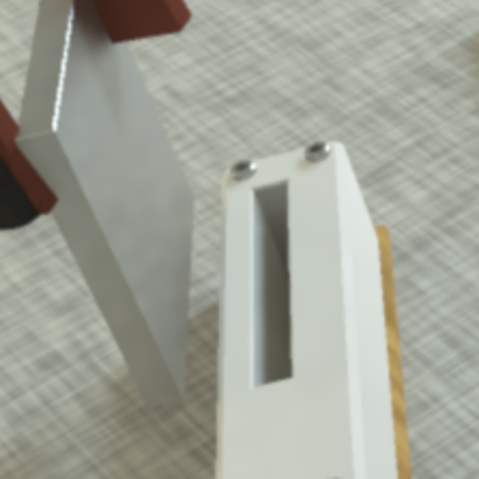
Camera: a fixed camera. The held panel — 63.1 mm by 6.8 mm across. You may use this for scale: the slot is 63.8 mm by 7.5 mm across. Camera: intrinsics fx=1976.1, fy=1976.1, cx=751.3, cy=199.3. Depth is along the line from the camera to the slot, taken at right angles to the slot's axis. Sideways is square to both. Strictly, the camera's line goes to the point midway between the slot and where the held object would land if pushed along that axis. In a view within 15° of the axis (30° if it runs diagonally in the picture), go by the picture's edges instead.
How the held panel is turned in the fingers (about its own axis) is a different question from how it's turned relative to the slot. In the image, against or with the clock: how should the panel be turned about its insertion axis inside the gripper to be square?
with the clock
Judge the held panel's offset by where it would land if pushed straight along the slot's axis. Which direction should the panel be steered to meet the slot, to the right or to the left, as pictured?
It should be steered to the right.
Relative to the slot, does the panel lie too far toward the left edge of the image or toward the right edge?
It lies too far toward the left edge.
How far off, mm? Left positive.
19.1 mm
